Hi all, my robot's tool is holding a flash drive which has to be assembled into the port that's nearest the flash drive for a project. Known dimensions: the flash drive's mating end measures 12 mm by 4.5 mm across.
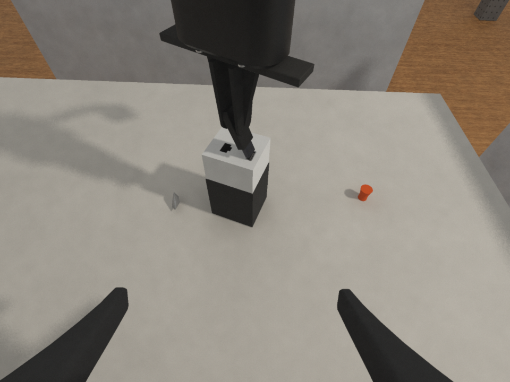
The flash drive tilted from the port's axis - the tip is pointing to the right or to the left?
Right
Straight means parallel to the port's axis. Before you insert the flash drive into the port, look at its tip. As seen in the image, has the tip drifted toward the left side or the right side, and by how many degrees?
The right side, 21 degrees
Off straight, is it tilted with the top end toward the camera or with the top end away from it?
Top away
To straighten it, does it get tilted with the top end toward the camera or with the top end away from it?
Top toward
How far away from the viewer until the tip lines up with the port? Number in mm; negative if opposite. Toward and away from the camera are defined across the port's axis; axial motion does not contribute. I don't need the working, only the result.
1.3
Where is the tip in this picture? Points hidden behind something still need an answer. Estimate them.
(250, 153)
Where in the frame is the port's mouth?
(250, 155)
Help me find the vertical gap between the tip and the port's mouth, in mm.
3.7 mm
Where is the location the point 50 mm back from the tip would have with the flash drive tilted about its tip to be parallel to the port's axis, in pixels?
(250, 108)
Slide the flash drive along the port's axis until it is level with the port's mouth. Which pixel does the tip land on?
(250, 156)
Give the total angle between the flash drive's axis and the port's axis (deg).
22 deg
